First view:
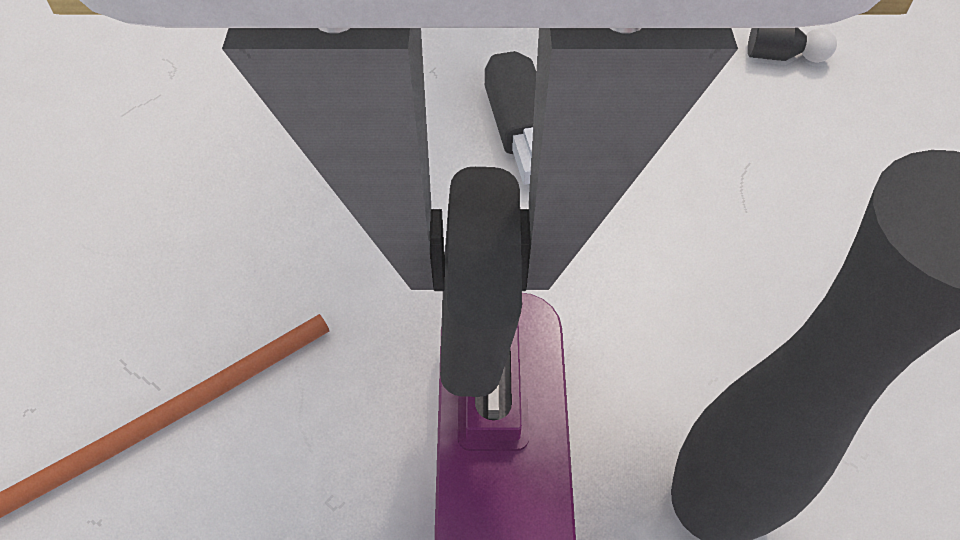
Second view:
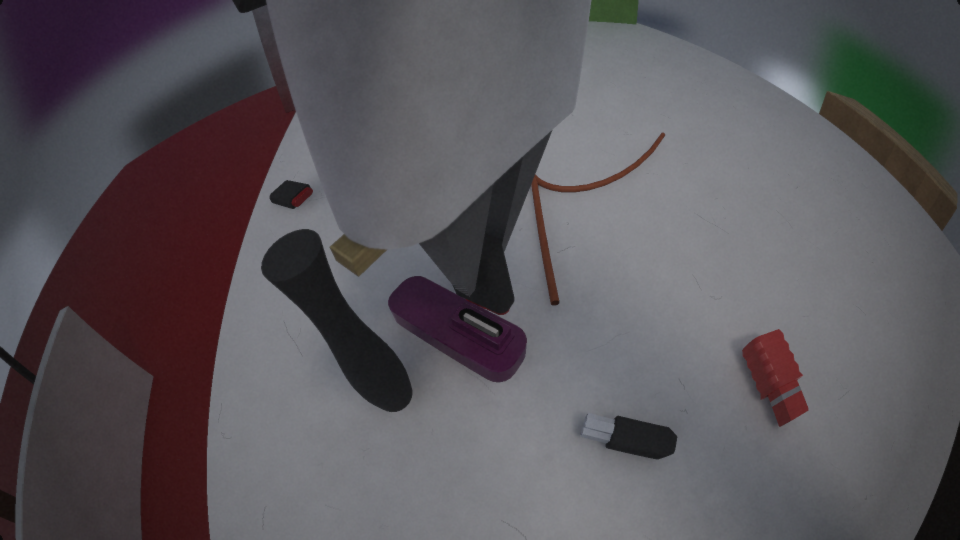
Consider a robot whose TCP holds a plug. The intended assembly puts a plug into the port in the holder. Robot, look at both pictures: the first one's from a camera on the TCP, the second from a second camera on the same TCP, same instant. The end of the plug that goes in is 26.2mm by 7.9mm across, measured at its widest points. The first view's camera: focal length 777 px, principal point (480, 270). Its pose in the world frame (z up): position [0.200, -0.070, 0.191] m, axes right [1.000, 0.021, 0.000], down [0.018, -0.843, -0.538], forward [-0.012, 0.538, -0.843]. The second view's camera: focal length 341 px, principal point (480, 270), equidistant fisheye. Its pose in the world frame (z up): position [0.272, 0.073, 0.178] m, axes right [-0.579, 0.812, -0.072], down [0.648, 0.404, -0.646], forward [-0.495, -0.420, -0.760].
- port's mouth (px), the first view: (493, 366)
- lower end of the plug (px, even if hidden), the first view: (468, 336)
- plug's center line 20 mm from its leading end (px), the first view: (475, 300)
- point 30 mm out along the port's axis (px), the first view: (495, 302)
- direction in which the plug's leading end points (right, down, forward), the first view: [-0.07, 0.43, 0.90]
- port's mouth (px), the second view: (480, 322)
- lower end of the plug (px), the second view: (486, 302)
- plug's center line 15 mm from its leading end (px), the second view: (480, 284)
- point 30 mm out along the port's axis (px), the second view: (475, 288)
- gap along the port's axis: 12.9 mm
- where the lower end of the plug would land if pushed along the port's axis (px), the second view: (488, 315)
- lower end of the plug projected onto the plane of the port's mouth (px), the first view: (469, 361)
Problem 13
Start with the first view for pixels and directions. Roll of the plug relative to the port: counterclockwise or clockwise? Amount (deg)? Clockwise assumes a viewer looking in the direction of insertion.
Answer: 0 degrees
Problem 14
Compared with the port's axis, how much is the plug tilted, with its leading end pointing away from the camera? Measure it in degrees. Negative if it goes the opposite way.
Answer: 7
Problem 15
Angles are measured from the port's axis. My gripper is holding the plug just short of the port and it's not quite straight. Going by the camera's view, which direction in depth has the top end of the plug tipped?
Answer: Toward the camera
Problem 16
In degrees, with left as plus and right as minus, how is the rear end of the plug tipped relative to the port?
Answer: -4°
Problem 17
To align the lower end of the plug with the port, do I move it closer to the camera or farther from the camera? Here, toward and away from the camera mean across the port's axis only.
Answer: closer
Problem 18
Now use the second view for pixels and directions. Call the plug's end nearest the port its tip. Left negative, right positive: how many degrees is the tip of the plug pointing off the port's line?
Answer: 8°
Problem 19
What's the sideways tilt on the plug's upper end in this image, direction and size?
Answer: Left, 8°
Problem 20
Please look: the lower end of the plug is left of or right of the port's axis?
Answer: right
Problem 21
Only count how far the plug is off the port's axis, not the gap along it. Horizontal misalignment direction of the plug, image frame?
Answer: right
